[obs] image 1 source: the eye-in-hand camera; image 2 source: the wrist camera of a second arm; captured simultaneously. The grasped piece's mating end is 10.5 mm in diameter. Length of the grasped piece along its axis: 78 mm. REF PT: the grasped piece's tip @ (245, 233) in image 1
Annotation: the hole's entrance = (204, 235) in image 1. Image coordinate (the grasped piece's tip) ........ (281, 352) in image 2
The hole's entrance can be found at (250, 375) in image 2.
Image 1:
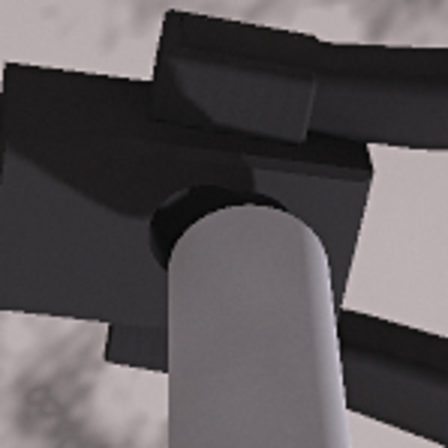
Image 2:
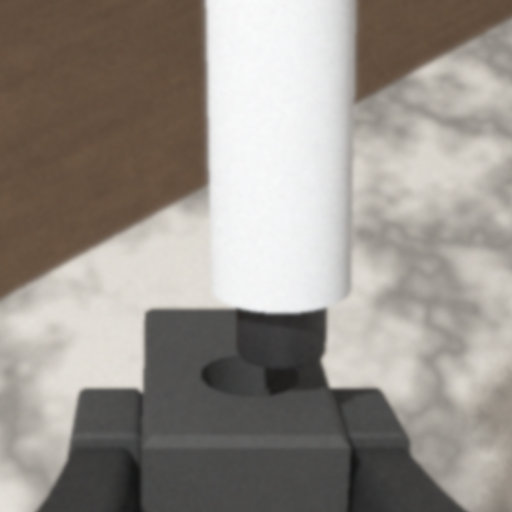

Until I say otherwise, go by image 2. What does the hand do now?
Shift the grasped piece 4 mm left and 3 mm away from the camera. Then push it straight in.
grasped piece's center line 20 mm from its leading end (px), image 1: (252, 341)
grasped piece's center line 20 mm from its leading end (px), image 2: (281, 186)
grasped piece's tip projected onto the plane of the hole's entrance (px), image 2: (280, 387)
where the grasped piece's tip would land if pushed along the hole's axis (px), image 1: (242, 212)
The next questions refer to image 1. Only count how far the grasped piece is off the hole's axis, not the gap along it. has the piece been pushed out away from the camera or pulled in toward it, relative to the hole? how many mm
pulled in toward the camera, 2 mm
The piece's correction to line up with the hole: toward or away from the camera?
Away
